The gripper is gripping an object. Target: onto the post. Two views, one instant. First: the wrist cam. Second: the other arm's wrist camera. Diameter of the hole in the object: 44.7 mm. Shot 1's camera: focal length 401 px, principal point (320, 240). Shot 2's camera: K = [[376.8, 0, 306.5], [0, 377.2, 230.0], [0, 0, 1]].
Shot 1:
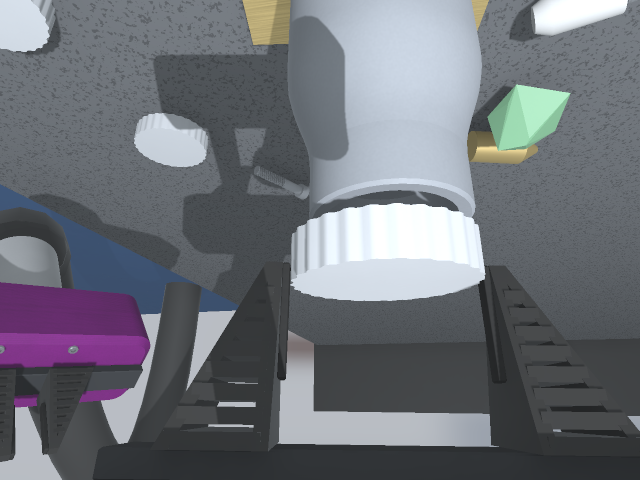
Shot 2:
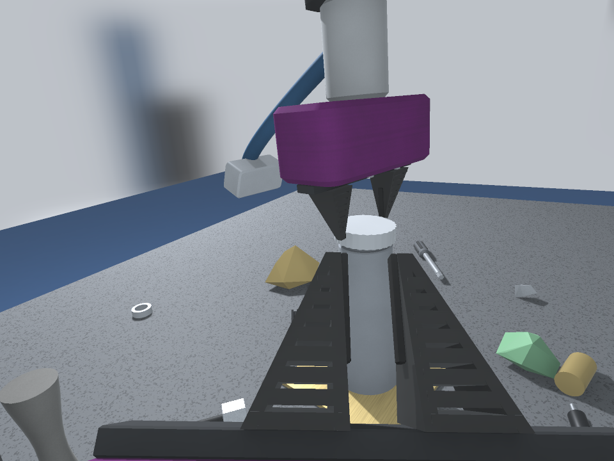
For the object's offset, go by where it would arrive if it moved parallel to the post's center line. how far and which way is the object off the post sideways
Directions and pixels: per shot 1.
2 mm left
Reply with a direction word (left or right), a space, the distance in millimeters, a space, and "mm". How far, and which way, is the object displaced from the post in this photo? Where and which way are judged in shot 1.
left 2 mm
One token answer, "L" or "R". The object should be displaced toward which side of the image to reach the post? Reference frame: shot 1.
R
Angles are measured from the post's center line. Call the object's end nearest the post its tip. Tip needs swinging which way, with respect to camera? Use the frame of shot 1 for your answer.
Away from the camera.
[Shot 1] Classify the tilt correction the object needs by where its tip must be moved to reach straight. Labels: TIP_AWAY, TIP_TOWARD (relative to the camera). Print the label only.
TIP_AWAY
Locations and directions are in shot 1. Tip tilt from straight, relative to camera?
2° toward the camera.
